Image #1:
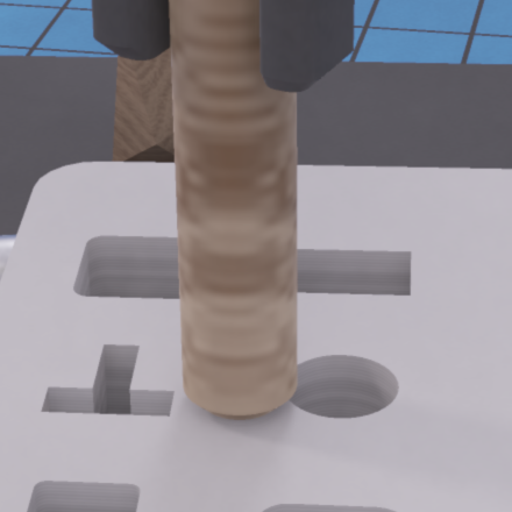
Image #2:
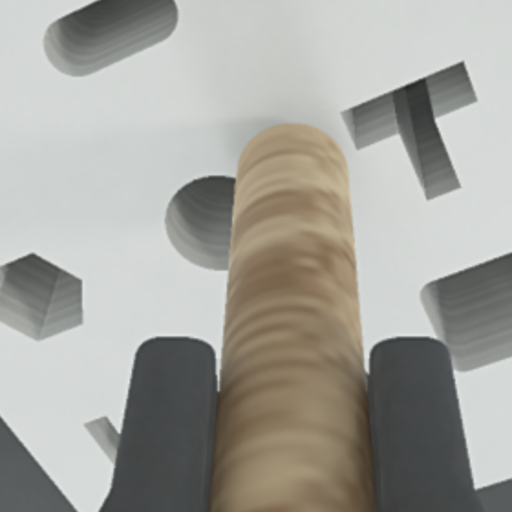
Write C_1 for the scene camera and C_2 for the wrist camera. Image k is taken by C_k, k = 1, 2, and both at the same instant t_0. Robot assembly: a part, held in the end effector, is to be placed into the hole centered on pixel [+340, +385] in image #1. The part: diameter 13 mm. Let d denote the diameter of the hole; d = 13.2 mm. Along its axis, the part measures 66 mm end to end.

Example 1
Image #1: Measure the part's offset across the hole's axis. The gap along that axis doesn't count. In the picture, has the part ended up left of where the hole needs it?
Yes
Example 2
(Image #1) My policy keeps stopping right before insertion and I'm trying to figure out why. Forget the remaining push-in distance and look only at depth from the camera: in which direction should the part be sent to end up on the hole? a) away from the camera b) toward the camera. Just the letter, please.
a
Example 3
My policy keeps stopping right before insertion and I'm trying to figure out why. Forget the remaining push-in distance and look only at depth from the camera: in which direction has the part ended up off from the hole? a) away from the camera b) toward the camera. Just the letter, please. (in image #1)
b
